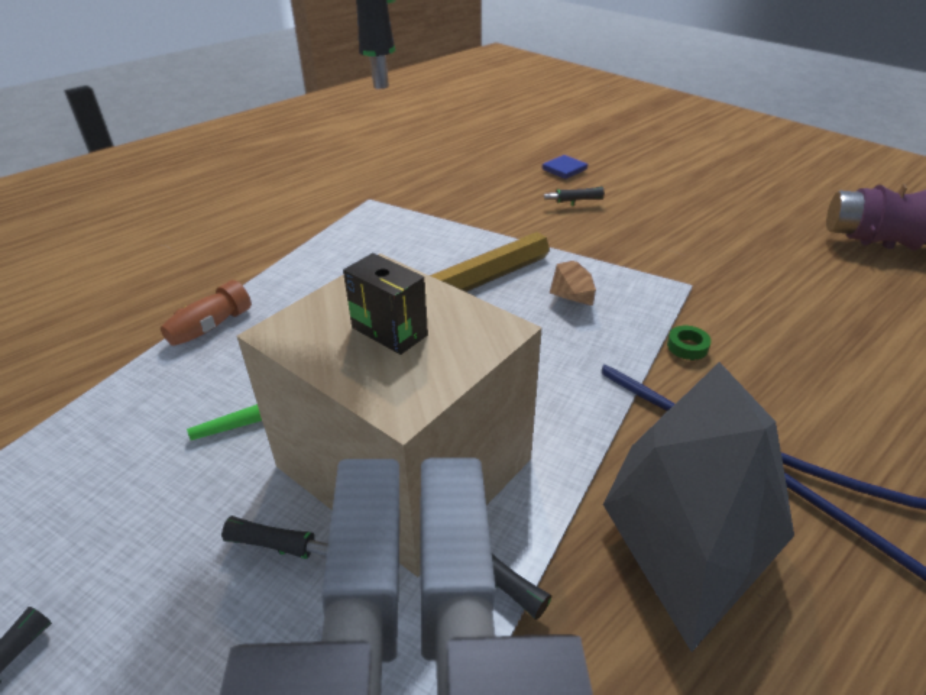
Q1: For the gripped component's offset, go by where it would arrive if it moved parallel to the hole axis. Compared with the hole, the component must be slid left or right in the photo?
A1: Left
